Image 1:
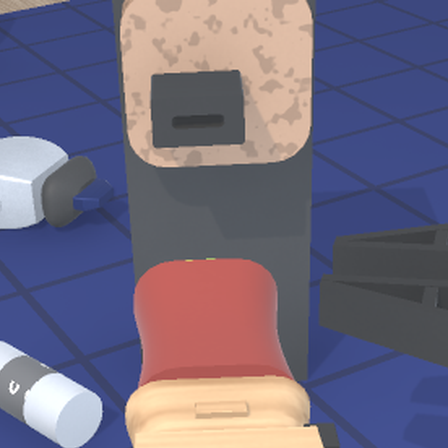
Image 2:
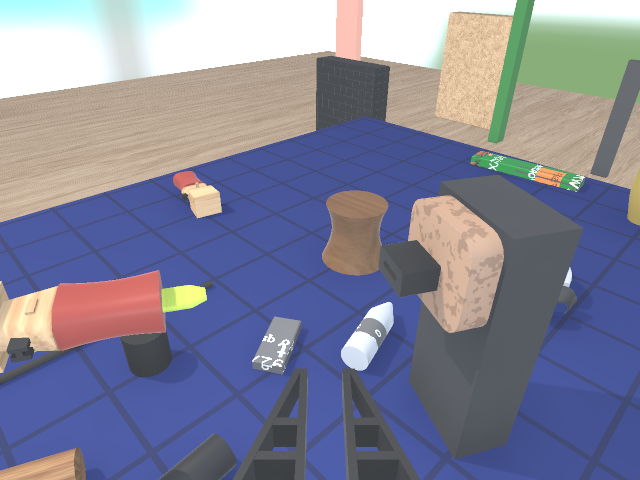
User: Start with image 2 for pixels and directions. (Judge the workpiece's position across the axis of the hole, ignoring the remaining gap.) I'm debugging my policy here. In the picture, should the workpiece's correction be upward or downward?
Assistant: Downward
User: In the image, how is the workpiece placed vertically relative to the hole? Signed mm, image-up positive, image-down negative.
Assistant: +2.4 mm
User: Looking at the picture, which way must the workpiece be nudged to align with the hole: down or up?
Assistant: Down
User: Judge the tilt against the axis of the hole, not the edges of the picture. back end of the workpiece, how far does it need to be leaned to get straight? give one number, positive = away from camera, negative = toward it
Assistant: +2.3°
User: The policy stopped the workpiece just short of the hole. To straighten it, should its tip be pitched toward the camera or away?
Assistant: Its tip should be pitched toward the camera.
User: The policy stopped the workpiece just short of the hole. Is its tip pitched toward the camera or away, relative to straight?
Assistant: Its tip is pitched away from the camera.
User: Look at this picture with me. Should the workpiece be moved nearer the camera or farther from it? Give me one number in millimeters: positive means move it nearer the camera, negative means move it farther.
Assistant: -0.9 mm
